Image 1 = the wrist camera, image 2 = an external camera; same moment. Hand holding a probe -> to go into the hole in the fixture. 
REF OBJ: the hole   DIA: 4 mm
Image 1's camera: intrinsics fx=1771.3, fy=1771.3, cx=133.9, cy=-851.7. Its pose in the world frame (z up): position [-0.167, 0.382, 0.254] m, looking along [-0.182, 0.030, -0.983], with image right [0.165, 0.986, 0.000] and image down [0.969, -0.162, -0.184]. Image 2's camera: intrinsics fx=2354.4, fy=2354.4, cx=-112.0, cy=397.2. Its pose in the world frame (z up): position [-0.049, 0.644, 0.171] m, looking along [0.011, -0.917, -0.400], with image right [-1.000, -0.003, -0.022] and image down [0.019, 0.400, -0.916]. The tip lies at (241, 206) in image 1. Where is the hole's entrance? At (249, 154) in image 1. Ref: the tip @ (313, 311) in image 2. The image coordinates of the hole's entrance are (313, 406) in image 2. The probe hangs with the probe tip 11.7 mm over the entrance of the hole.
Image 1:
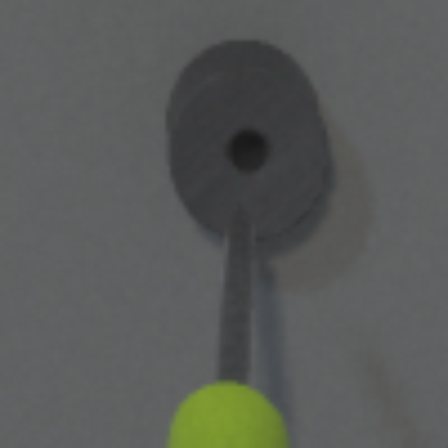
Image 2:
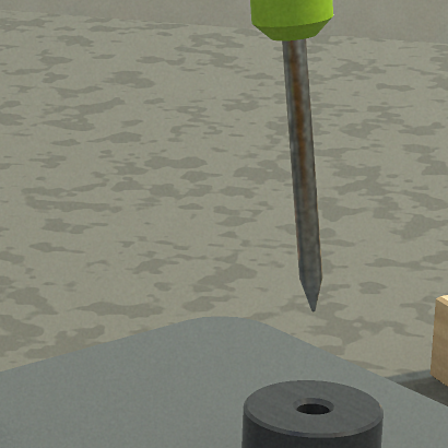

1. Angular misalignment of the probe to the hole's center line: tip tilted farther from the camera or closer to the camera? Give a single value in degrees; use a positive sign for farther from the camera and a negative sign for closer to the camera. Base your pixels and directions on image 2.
-5
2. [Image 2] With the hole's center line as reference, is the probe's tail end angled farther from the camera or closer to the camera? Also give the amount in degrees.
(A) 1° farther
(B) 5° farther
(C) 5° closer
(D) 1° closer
B
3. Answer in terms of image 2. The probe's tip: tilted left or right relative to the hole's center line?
Right
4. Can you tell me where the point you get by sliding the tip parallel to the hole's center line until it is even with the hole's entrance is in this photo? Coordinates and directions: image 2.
(308, 400)
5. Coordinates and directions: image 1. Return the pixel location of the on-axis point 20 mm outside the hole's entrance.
(263, 235)
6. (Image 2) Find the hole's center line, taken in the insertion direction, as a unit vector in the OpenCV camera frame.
[0.02, 0.92, 0.40]
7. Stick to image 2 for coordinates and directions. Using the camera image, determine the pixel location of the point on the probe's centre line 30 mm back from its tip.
(295, 63)
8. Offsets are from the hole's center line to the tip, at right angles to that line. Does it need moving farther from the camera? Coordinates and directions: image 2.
No.
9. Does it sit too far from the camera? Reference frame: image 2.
Yes.
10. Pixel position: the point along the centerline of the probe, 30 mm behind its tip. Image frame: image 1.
(231, 403)
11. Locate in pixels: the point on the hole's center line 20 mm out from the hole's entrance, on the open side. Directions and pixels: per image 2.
(321, 250)
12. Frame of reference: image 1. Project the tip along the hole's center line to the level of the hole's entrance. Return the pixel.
(234, 160)
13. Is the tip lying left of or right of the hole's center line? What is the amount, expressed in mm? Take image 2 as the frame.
Left, 0.6 mm
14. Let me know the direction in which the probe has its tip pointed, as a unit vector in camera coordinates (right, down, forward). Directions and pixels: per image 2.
[0.12, 0.95, 0.30]
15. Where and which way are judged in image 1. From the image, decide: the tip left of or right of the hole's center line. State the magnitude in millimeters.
Left, 1.6 mm
